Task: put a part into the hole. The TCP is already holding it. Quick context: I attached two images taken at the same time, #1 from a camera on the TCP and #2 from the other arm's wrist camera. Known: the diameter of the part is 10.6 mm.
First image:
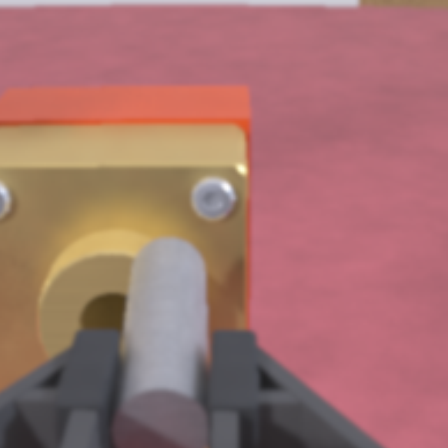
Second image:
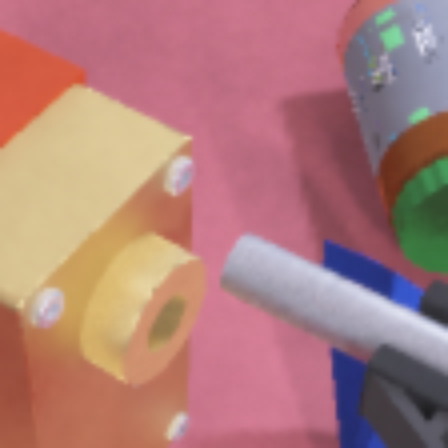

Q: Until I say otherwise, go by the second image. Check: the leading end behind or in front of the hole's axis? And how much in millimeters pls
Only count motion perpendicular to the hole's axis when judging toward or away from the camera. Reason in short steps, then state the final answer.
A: The second image: leading end at (237, 262), hole at (167, 322)
The first image: leading end at (168, 271), hole at (114, 326)
Let g be the gap along the axis, d the offset away from the second image's camera, and s the offset downward in the second image
s ≈ -14.6 mm
In the second image it looks 5.3 mm out along the axis: 0.93 g + 0.37 d + 0.01 s = 5.3
In the first image it looks 5.9 mm across the axis (right is positive): 0.75 d - 0.66 s = 5.9
Solving: g = 7.8 mm, d = -5.0 mm
Final answer: in front, 5.0 mm
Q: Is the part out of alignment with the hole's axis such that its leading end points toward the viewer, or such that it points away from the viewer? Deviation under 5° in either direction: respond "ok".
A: ok
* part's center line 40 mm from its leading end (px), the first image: (162, 410)
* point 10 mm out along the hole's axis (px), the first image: (108, 355)
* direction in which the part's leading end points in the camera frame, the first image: [-0.07, -0.37, 0.93]
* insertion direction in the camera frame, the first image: [-0.05, -0.37, 0.93]
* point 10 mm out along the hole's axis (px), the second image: (214, 349)
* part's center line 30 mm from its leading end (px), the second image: (397, 341)
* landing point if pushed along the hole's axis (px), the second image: (198, 242)
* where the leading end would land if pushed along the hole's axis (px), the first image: (170, 251)
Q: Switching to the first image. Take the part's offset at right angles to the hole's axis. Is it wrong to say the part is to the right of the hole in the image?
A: No
